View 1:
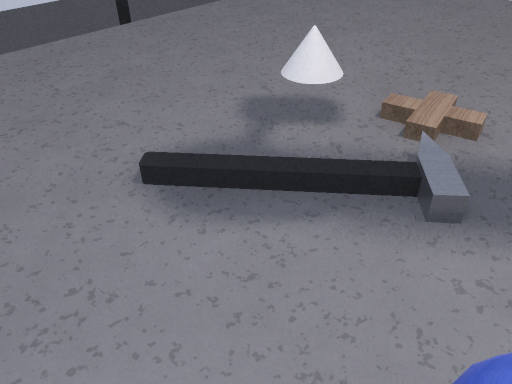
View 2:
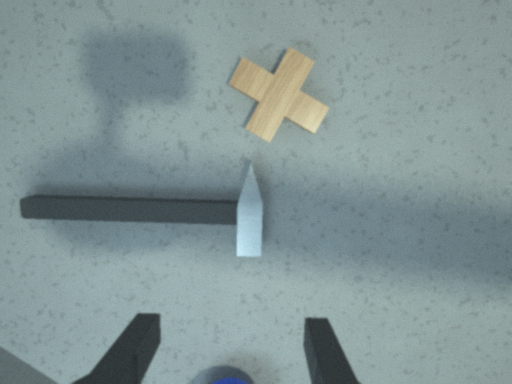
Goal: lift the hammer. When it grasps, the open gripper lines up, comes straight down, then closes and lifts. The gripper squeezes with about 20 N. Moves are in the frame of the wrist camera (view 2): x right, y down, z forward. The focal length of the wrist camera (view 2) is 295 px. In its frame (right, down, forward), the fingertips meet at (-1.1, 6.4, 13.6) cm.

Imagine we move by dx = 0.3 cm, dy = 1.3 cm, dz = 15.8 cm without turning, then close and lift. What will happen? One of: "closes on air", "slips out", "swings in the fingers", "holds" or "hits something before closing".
closes on air
